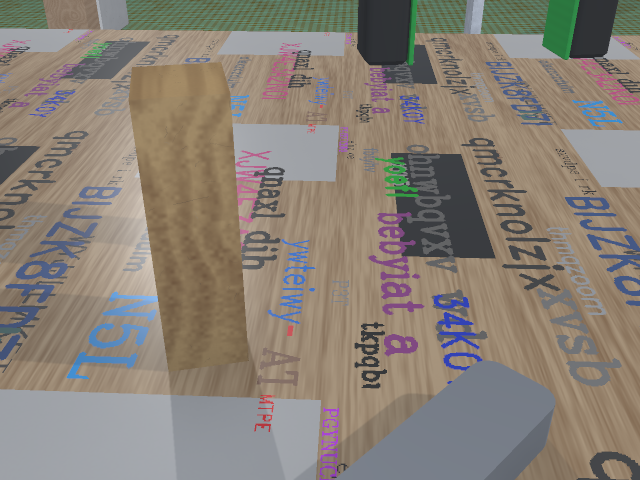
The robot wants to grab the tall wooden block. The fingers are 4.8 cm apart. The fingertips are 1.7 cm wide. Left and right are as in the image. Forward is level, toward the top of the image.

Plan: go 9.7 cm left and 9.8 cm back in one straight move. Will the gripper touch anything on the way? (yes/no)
yes
